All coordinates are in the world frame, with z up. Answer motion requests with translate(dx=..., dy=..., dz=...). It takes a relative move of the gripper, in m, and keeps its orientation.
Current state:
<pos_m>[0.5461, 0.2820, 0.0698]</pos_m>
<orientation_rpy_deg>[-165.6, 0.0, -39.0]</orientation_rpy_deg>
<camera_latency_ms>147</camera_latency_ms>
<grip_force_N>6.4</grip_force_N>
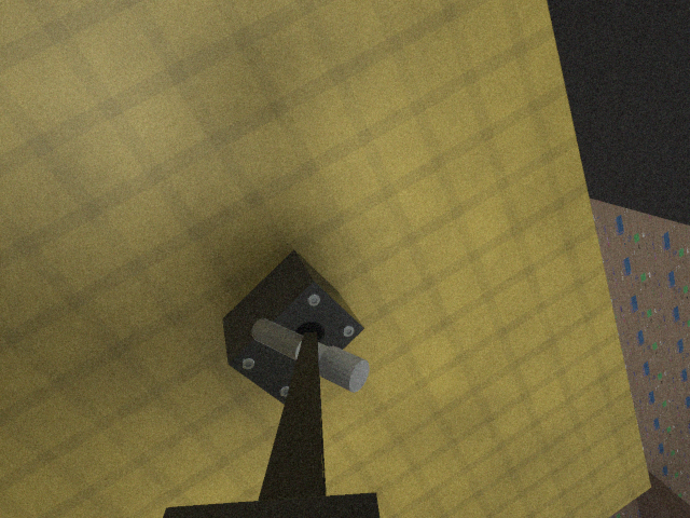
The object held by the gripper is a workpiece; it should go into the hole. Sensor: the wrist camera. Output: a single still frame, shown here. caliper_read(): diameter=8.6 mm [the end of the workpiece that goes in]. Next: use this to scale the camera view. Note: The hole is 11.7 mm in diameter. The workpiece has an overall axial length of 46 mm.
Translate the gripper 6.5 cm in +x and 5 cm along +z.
translate(dx=0.0650, dy=0.0000, dz=0.0500)
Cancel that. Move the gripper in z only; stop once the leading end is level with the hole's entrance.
translate(dx=0.0000, dy=0.0000, dz=-0.0094)
